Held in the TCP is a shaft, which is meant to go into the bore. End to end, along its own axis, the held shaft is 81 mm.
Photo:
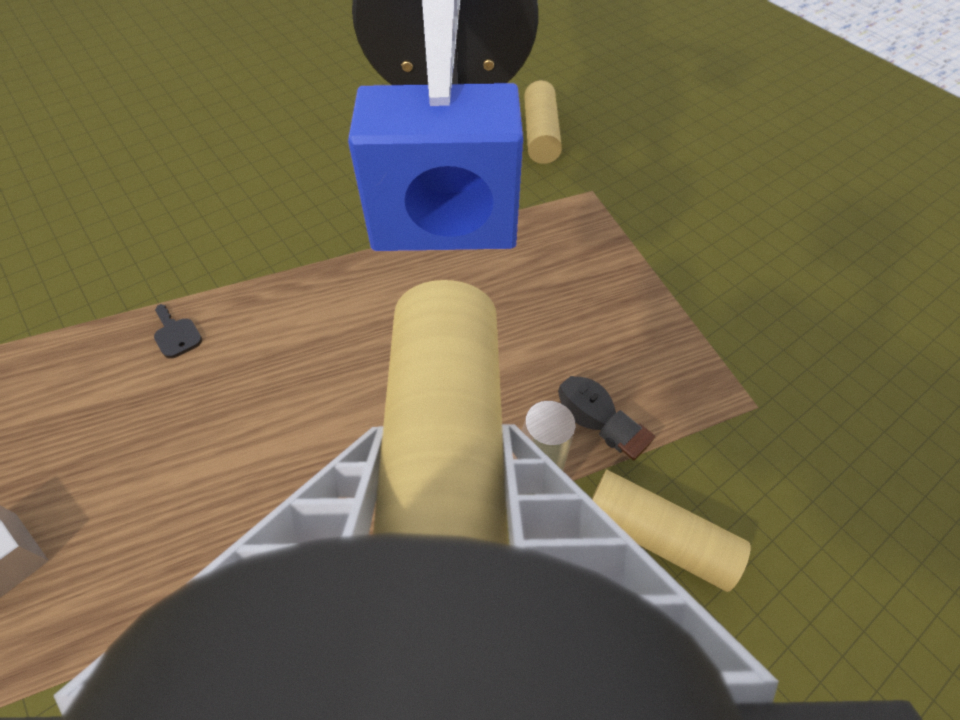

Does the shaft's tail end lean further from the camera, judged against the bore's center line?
no
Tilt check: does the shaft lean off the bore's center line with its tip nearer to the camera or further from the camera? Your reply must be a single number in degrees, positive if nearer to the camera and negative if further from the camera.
-3.0
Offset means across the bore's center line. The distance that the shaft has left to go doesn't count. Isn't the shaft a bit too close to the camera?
Yes
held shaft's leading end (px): (445, 316)
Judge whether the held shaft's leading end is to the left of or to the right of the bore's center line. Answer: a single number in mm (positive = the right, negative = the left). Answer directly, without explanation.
0
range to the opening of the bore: 20.4 cm
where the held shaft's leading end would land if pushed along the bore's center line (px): (448, 197)
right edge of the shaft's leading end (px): (496, 318)
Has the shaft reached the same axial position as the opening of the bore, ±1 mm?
no
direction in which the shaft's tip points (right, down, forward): [-0.02, -0.78, 0.63]
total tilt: 3.0°
